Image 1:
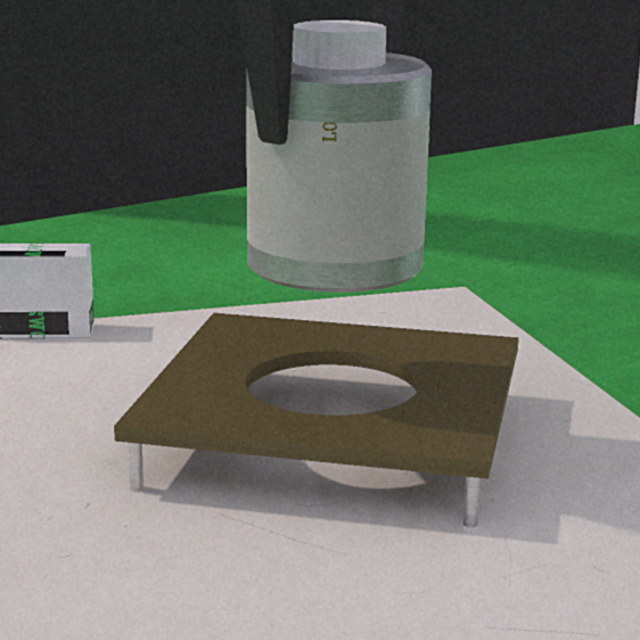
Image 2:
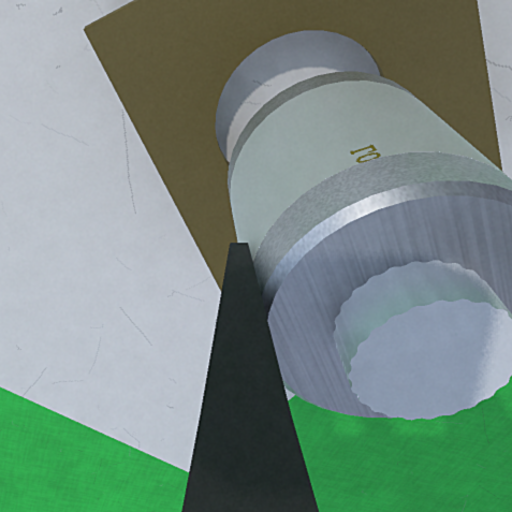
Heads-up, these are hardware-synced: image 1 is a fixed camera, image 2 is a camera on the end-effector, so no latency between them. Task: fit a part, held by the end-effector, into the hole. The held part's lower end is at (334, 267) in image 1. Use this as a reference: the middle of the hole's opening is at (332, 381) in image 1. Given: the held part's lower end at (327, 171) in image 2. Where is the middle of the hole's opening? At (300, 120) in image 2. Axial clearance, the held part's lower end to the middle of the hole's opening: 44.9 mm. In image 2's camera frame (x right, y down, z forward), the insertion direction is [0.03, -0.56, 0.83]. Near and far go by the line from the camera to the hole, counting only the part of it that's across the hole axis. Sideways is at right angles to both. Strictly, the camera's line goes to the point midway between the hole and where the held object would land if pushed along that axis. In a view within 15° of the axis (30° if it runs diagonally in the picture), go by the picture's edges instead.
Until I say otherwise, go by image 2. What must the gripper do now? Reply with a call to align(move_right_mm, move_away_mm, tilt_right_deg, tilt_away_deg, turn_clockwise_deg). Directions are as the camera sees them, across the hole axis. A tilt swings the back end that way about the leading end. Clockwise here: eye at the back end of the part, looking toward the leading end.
align(0.3, -0.3, 0, 0, 0)
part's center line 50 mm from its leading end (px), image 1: (337, 130)
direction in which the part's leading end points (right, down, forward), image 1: [-0.02, 0.92, 0.38]
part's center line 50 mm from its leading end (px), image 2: (376, 259)
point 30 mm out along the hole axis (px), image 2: (317, 151)
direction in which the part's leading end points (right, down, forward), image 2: [0.03, -0.56, 0.83]
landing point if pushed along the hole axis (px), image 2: (300, 121)
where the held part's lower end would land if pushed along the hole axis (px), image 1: (332, 381)
